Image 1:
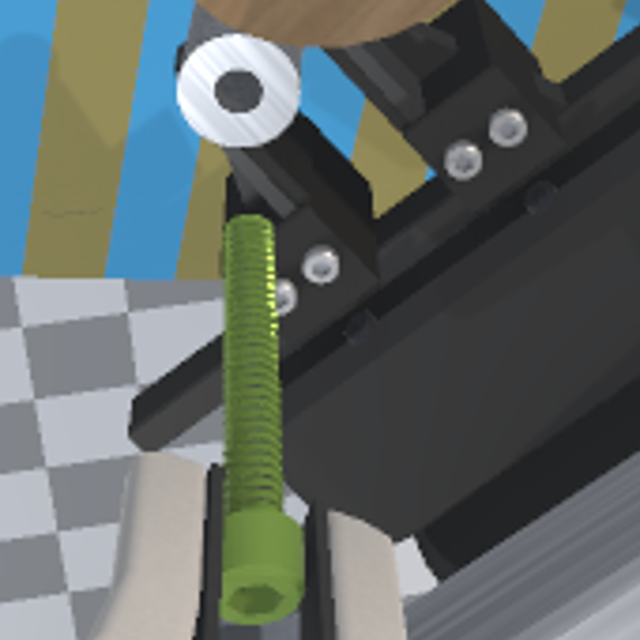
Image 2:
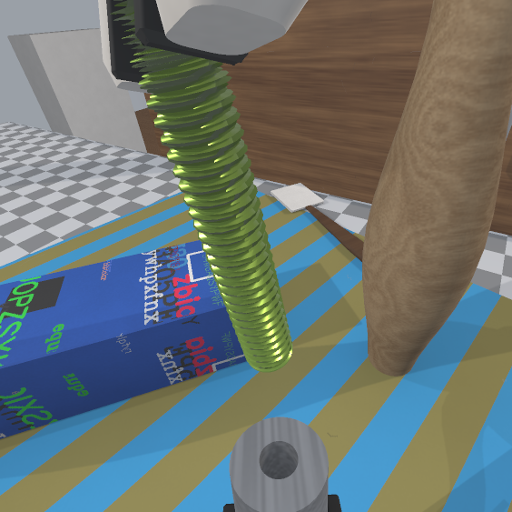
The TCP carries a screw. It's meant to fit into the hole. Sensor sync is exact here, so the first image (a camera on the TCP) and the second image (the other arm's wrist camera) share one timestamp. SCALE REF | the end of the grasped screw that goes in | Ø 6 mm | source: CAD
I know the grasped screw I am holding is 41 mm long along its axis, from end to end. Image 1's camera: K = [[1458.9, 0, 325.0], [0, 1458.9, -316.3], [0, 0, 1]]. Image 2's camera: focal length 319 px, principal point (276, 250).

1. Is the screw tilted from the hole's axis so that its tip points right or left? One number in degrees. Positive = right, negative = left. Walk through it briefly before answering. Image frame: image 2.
Tip at (269, 351)
30 mm back along its center line: (186, 81)
If it were straight, that would be at (251, 73)
The difference has a component of 55.5 px left
At about 13.15 px/mm, that's 55.5 / 13.15 = 4.2 mm
Its tail end leans asin(4.2 / 30) = 8° that way, so its tip points right
Final answer: 8
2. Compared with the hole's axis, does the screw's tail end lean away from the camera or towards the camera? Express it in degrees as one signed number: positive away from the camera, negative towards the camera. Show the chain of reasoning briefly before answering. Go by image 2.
If it were straight, the screw would be seen about 51° from end-on
It's seen about 36° from end-on
Its tail end leans 51 - 36 = 15° towards the camera, so its tip points away from the camera
Final answer: -15
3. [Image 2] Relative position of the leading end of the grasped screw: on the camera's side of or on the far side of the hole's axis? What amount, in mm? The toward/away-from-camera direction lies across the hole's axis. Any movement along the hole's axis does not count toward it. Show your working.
Image 2: tip at (269, 351), hole at (278, 459)
Image 1: tip at (248, 230), hole at (238, 91)
Let g be the gap along the axis, d the offset away from image 2's camera, and s the offset to the right in image 2
s ≈ -0.3 mm
In image 2 it looks 11.0 mm out along the axis: 0.58 g + 0.82 d = 11.0
In image 1 it looks 15.1 mm out along the axis: 0.48 g - 0.6 d - 0.65 s = 15.1
Solving: g = 25.4 mm, d = -4.5 mm
Final answer: camera's side, 4.5 mm
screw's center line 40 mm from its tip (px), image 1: (255, 588)
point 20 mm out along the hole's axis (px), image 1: (228, 174)
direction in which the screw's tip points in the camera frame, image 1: [-0.06, -0.50, 0.87]
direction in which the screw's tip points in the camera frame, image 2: [0.17, 0.78, 0.61]
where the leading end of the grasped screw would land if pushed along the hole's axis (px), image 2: (278, 488)
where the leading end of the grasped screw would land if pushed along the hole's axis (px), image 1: (259, 117)
